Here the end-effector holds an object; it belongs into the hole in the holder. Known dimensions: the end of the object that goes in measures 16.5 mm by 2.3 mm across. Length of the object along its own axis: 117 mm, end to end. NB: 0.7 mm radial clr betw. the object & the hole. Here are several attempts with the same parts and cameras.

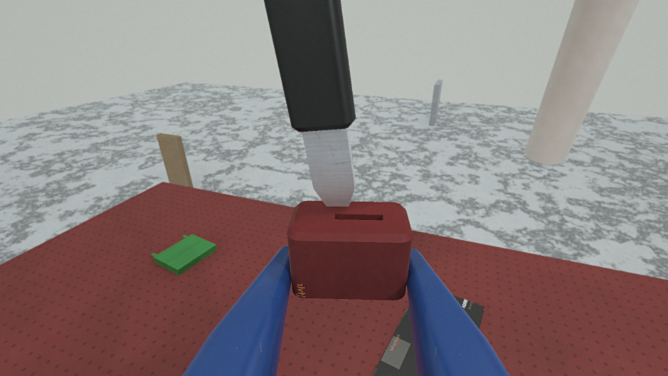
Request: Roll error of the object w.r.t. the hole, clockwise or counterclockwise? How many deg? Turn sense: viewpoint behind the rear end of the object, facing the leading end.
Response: 14° clockwise
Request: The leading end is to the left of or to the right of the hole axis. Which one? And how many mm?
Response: 8.1 mm left
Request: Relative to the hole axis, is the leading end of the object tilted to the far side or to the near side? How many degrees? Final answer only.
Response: 3° to the near side
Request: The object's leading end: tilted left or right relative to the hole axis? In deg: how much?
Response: 9° right
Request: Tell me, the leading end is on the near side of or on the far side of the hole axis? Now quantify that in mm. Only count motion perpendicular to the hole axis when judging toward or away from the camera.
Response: 6.5 mm to the far side
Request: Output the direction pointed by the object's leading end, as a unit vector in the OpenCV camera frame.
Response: [0.15, 0.89, 0.43]

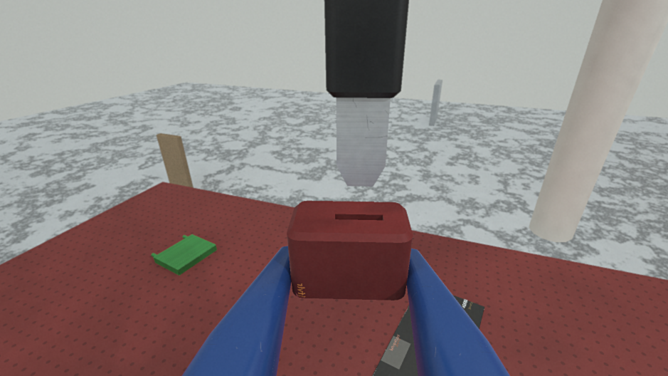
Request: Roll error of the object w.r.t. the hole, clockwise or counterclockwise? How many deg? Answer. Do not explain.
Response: 0°
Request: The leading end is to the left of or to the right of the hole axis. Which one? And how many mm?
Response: 0.0 mm
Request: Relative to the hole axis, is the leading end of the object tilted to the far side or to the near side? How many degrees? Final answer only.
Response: 0°
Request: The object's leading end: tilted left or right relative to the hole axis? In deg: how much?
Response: 0°
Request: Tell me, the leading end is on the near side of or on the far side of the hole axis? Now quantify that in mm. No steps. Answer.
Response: 0.0 mm
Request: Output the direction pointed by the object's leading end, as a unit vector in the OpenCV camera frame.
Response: [0.00, 0.87, 0.49]

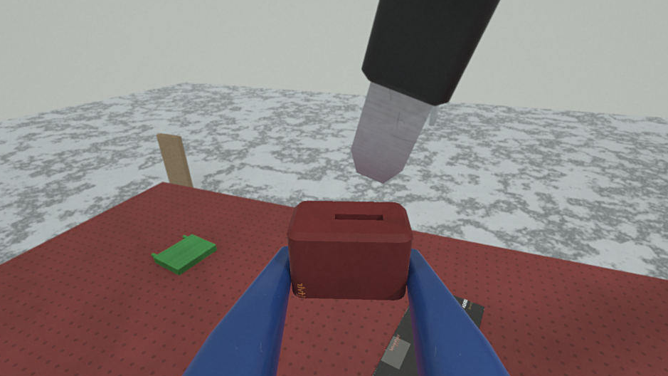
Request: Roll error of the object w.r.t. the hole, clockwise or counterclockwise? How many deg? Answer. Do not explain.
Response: 17° clockwise
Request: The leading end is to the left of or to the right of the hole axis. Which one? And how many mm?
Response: 3.2 mm right
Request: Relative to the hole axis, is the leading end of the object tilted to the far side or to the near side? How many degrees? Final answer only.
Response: 17° to the far side
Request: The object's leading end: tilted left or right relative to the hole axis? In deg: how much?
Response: 13° left
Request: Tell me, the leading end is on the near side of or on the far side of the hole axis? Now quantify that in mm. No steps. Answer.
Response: 9.4 mm to the near side
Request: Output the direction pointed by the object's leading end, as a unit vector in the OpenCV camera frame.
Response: [-0.21, 0.67, 0.72]

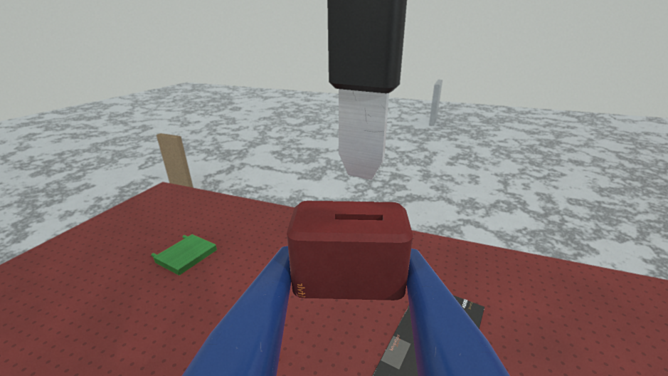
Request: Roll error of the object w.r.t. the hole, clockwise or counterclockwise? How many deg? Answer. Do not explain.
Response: 24° clockwise
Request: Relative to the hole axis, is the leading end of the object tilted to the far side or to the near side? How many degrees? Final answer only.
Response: 0°
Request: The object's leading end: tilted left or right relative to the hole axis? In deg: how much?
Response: 0°
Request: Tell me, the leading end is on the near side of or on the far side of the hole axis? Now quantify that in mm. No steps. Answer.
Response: 5.0 mm to the far side
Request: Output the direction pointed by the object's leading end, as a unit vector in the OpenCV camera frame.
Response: [0.00, 0.87, 0.49]

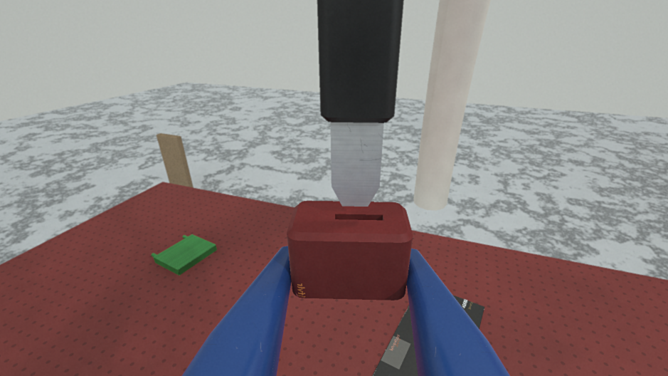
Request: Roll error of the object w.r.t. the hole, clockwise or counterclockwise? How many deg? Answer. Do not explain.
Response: 1° clockwise
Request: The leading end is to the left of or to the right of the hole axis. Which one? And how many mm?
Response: 1.6 mm left
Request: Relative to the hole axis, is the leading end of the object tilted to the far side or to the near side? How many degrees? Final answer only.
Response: 0°
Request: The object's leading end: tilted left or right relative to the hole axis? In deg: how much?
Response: 0°
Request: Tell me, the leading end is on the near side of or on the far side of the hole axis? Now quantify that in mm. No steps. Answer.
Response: 2.4 mm to the near side
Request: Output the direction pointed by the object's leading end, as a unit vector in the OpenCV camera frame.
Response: [0.00, 0.87, 0.49]

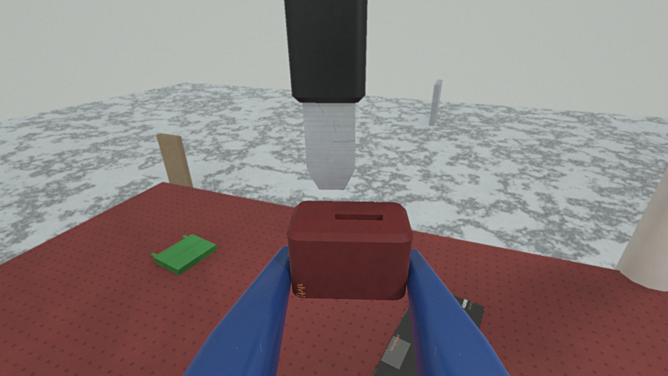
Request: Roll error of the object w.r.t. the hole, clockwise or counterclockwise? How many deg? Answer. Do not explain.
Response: 2° clockwise
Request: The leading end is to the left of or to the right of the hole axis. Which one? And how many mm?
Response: 10.1 mm left
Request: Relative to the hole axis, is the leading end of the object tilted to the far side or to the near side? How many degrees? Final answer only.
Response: 0°
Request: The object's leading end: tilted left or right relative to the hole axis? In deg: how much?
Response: 1° right
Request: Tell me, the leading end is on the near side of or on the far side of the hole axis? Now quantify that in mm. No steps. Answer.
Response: 0.5 mm to the far side
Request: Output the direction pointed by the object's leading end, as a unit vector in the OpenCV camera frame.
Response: [0.01, 0.88, 0.48]

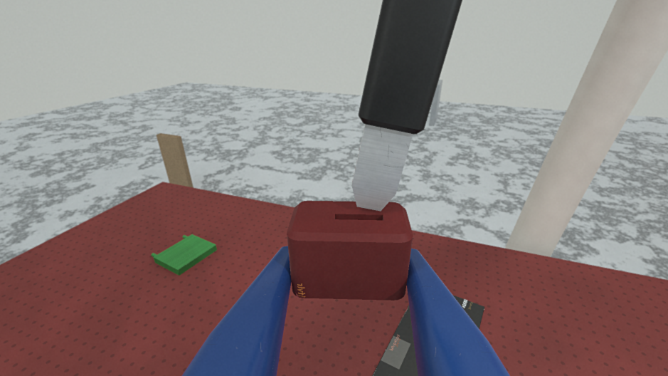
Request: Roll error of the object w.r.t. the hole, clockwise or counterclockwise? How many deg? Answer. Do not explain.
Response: 0°
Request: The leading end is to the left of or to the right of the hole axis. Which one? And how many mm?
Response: 3.5 mm right
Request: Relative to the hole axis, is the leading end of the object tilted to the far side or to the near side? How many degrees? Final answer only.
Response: 7° to the near side
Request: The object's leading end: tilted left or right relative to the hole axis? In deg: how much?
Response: 11° left
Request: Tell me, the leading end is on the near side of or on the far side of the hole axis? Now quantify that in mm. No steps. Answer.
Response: 3.1 mm to the far side
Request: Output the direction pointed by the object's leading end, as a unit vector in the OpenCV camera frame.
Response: [-0.20, 0.90, 0.38]

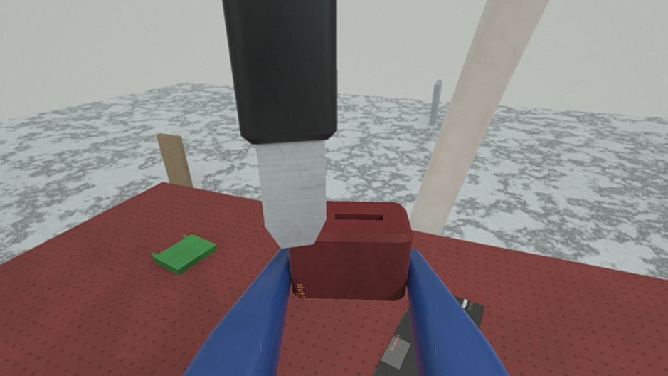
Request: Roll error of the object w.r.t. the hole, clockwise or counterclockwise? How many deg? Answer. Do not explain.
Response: 16° counterclockwise
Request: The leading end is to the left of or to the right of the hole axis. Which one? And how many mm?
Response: 19.9 mm left
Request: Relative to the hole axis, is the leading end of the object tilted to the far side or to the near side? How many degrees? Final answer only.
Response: 3° to the near side
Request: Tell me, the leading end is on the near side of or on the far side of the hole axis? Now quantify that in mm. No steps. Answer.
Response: 27.7 mm to the near side
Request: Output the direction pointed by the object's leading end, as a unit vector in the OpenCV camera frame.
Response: [0.00, 0.90, 0.44]
